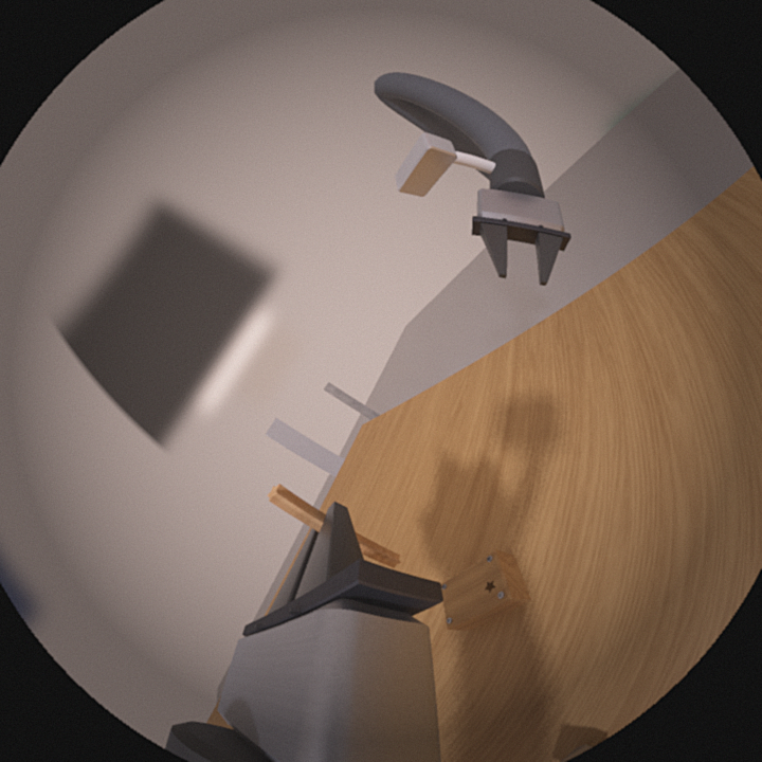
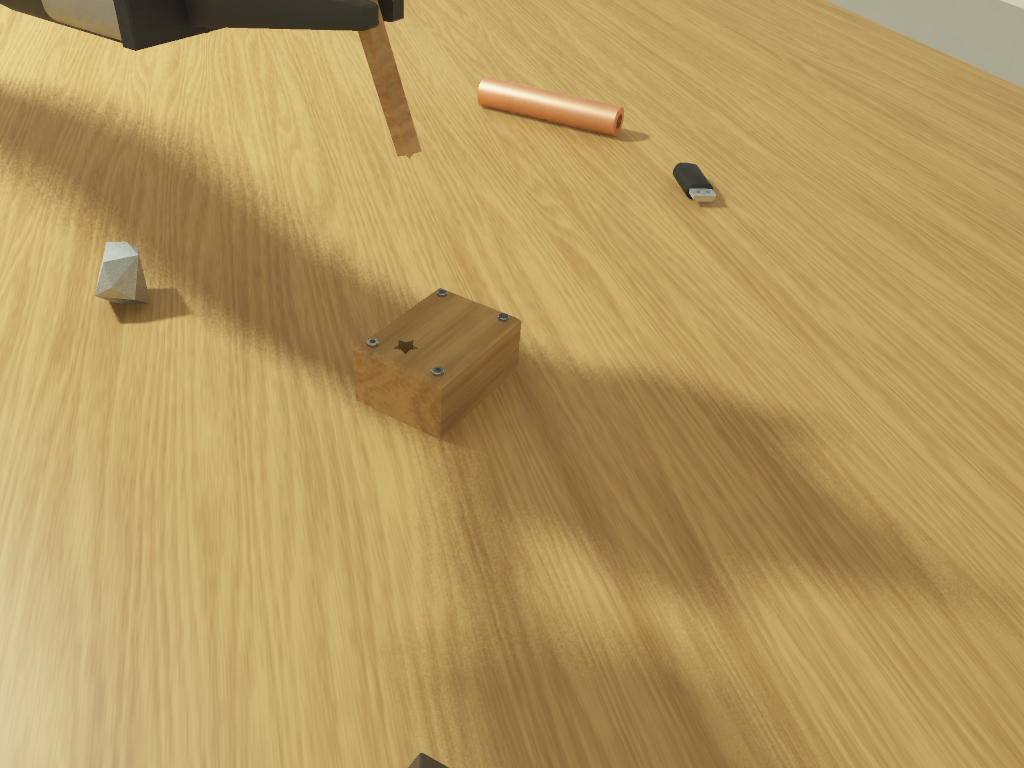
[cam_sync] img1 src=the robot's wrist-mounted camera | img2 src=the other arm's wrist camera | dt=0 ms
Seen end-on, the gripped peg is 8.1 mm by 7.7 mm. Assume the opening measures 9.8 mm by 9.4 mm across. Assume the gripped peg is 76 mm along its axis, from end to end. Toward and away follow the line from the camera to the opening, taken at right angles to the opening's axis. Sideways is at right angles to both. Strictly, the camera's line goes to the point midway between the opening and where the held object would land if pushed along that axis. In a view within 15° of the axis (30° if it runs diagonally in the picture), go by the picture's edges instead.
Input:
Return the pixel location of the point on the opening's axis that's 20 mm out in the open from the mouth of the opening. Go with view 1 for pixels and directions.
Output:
[470, 582]
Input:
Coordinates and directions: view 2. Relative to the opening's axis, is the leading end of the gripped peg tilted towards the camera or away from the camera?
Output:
Away
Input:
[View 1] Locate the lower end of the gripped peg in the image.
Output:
[395, 561]
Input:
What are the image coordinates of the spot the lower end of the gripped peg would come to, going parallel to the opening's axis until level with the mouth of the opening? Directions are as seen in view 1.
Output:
[488, 584]
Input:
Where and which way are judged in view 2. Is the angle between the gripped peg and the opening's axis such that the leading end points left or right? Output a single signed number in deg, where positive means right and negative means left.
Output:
15
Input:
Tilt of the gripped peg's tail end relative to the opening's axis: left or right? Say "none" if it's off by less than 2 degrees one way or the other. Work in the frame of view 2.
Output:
Left
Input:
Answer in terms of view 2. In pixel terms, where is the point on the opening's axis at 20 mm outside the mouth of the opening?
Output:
[405, 302]
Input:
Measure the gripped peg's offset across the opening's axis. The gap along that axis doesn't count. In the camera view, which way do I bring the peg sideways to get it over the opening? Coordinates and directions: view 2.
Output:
To the left
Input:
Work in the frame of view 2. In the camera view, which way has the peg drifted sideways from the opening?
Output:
To the right
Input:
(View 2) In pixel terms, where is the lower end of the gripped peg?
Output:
[409, 152]
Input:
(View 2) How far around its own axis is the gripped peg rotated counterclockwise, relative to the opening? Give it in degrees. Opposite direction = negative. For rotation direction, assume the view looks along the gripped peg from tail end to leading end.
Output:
1
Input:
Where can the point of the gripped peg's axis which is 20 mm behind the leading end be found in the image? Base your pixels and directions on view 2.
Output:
[392, 95]
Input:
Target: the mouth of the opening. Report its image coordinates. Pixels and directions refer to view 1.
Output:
[490, 586]
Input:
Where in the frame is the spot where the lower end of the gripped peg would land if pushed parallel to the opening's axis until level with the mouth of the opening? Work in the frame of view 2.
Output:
[411, 346]
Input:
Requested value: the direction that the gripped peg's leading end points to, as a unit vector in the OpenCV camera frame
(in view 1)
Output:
[0.63, 0.69, 0.35]
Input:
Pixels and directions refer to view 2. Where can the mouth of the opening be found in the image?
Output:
[405, 346]
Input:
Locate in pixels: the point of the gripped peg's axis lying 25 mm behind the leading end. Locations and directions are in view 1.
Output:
[363, 545]
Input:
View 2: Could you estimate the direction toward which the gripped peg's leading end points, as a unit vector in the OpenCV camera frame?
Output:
[0.17, 0.67, 0.73]
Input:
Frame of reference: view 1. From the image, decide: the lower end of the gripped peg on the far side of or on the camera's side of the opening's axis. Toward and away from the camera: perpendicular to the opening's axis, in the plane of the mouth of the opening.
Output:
Far side
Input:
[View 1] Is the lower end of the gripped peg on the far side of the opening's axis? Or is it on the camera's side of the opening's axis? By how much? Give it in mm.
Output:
2 mm to the far side
